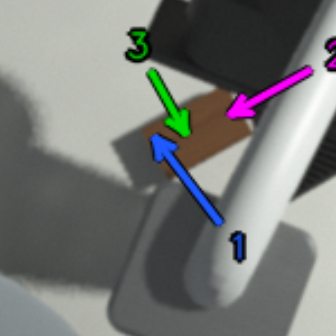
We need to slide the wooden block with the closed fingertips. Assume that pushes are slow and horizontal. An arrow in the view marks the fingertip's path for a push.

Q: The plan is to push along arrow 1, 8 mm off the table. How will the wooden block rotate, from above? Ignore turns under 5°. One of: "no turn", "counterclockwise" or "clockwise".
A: clockwise
